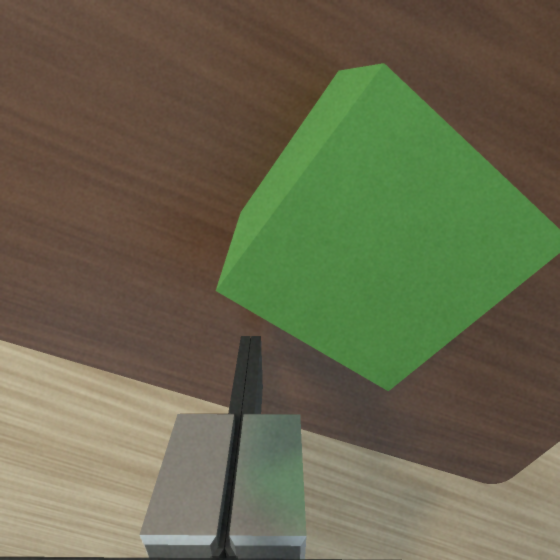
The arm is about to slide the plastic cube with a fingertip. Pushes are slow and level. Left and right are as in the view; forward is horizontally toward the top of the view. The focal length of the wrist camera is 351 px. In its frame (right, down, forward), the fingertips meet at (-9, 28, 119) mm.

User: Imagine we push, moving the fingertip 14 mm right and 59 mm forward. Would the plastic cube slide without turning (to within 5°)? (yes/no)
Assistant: no

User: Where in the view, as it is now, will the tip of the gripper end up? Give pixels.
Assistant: (299, 185)

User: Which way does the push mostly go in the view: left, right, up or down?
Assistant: up

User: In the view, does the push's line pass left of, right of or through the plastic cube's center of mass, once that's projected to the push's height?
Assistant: Left of it

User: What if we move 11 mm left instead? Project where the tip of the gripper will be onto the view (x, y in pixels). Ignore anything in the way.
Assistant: (219, 361)
